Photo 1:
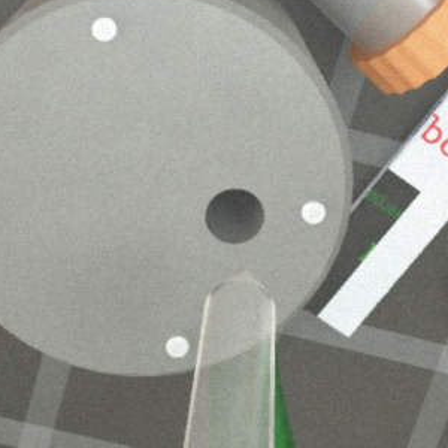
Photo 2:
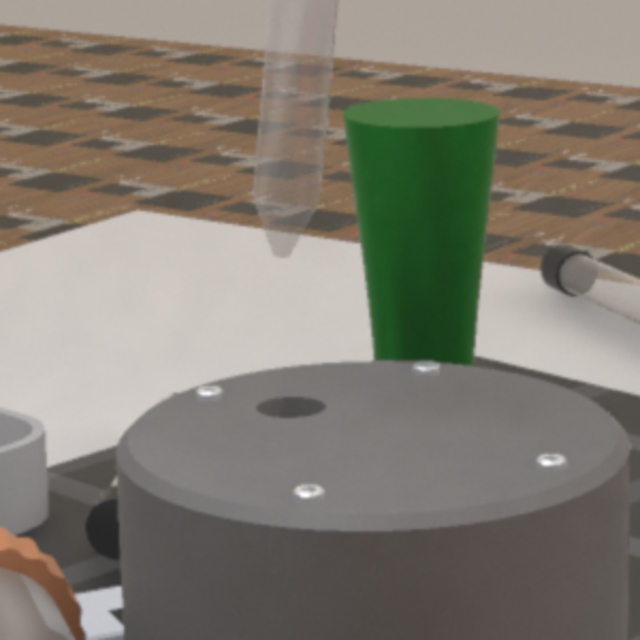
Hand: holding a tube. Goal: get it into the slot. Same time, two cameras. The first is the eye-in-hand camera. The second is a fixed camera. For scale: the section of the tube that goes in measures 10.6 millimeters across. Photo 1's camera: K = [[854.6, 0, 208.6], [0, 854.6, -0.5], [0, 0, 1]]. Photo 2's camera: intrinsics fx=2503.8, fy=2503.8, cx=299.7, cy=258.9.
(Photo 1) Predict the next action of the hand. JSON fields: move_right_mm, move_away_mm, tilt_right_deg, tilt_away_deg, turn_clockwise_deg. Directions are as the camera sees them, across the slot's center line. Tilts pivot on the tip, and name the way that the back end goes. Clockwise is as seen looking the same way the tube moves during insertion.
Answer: {"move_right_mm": -0.2, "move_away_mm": 2.1, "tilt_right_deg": 6, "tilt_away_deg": -2, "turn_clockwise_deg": 0}
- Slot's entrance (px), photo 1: (234, 216)
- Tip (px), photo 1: (242, 276)
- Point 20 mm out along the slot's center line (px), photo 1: (240, 269)
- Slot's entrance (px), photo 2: (291, 407)
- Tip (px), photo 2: (281, 255)
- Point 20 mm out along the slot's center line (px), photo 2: (288, 288)
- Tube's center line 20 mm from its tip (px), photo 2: (292, 132)
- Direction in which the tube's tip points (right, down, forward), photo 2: [-0.09, 0.96, 0.26]
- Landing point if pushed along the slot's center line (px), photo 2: (284, 410)
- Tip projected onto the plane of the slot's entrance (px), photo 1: (234, 206)
